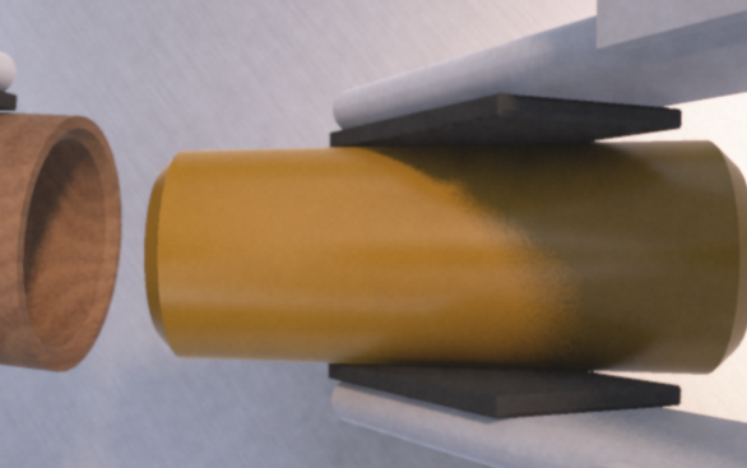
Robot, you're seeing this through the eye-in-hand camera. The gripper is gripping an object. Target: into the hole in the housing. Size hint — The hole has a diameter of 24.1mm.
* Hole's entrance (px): (76, 244)
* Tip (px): (167, 254)
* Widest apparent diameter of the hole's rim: 210 px
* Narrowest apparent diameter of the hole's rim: 84 px
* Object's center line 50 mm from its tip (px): (653, 256)
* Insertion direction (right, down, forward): [-0.96, -0.08, 0.28]
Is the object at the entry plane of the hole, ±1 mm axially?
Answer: No
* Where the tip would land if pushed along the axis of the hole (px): (75, 246)
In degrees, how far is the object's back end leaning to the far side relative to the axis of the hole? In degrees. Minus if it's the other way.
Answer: 3
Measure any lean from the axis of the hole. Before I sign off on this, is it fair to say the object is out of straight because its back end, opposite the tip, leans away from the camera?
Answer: Yes
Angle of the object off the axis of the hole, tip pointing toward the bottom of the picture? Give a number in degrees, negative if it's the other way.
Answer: 4
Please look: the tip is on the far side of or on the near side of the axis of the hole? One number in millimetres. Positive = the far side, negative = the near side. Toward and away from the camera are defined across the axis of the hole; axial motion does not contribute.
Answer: 0.0
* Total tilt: 5°
